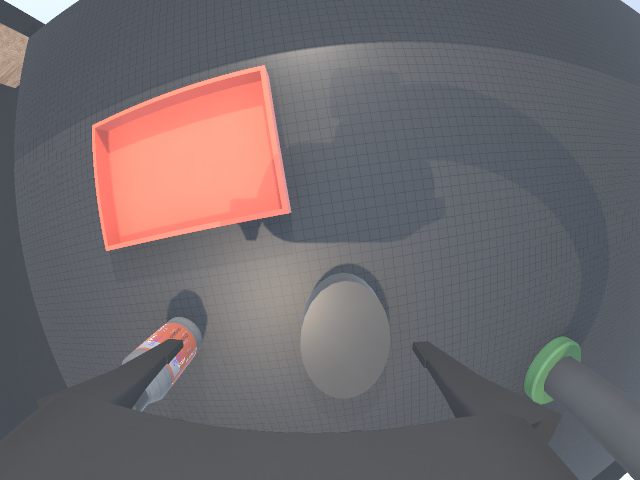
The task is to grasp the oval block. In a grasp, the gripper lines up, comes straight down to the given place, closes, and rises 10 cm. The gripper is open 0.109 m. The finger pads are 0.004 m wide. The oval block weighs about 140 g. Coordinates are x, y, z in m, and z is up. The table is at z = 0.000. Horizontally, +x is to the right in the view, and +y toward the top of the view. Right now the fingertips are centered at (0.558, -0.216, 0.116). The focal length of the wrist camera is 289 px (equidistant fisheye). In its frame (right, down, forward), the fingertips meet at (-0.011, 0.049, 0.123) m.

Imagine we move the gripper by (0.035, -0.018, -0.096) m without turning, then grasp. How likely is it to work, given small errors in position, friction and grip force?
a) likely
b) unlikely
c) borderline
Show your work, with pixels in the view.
Open fingertips: (278, 310) and (413, 307)
Their height above the table: 0.019 m
Way in: clear.
The fingers overlap it by 0.006 m from their tips.
Width at the pads: 0.061 m
Once gripped, the pads press on it about 25° from head-on.
Weight: about 140 g
Center of mass: (344, 338), 0.029 m horizontally from the middle of where it's gripped
The pads can hold that.
Answer: a

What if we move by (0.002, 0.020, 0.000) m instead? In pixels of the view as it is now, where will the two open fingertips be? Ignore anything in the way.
(180, 304) and (420, 305)

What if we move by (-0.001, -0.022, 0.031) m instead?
(164, 417) and (425, 424)

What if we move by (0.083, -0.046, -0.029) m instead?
(347, 390) and (499, 370)

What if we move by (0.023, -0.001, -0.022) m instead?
(238, 329) and (438, 325)
